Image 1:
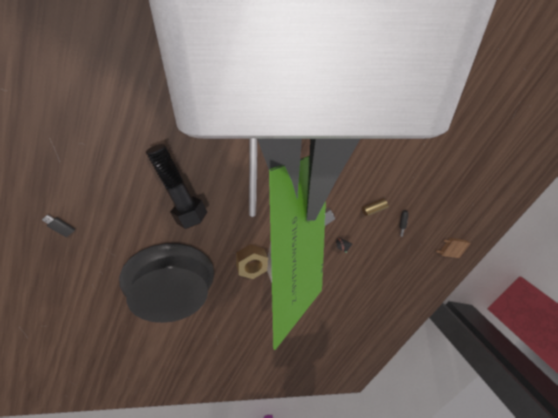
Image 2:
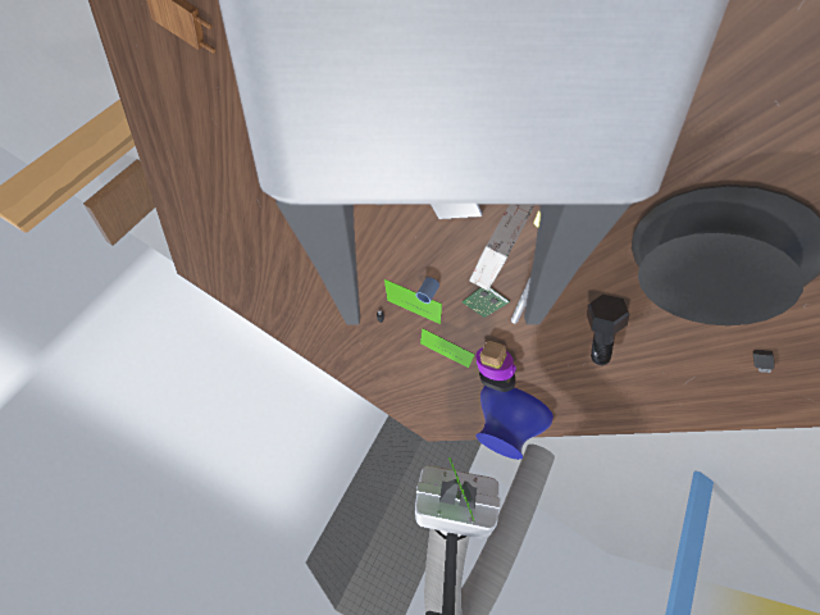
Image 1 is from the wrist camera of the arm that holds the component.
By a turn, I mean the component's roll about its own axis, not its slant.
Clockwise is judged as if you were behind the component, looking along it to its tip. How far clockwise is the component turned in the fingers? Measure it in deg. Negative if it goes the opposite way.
+31.3
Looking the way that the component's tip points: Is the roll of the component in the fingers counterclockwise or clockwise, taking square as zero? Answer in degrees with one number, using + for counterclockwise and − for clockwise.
-31.3
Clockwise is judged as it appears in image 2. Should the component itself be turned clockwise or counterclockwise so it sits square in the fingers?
Clockwise
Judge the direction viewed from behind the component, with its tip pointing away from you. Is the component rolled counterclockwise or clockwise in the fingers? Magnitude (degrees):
31.3° clockwise
